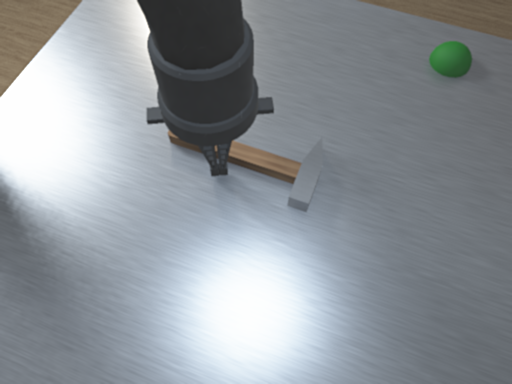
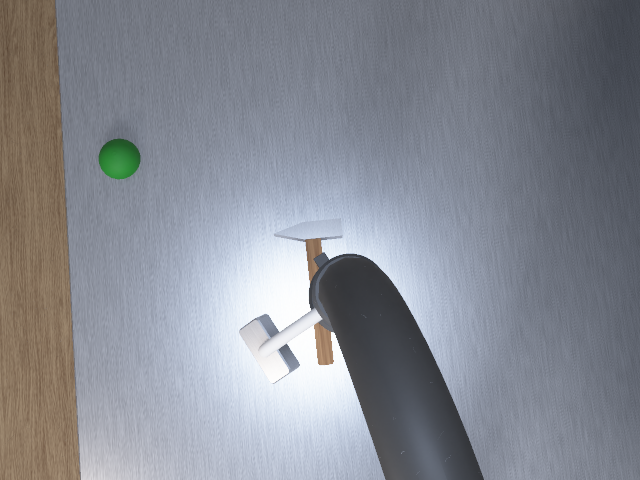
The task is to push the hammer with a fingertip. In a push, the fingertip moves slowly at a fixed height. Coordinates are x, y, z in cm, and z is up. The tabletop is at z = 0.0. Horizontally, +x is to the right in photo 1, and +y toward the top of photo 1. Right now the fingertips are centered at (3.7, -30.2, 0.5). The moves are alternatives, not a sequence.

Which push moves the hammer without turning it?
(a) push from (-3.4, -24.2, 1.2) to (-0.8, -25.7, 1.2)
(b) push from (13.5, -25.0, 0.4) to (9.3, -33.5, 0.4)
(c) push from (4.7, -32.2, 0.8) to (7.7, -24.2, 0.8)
(a)
